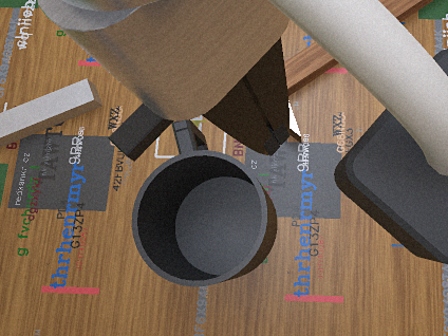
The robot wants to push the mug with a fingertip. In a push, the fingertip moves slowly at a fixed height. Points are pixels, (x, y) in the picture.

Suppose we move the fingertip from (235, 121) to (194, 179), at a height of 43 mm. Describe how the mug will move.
It slides, and turns counterclockwise by about 30° (seen from above).
